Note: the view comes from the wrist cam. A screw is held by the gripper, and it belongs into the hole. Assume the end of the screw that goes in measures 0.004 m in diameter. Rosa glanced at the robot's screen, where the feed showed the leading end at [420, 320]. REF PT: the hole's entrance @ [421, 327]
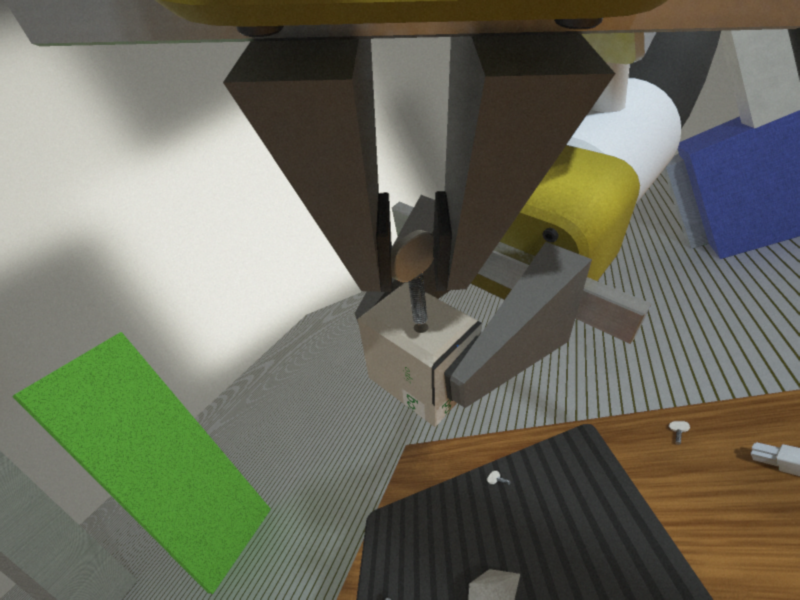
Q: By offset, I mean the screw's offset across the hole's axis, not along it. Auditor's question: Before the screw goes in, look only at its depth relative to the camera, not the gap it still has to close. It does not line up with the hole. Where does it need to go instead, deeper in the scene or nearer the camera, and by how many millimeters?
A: Deeper in the scene, 7.2 mm
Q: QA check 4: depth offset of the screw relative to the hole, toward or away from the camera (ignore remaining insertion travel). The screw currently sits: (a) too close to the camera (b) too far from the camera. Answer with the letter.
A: a
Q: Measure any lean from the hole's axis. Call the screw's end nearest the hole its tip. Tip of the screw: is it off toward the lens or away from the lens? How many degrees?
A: Toward the lens, 8°
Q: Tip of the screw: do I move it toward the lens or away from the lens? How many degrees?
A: Away from the lens, 8°
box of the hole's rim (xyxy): [413, 322, 428, 333]
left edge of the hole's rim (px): [413, 327]
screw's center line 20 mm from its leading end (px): [412, 254]
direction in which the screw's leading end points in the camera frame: [0.12, 0.80, 0.59]
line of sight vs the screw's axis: 52°
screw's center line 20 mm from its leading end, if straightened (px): [417, 260]
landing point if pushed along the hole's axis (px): [421, 345]
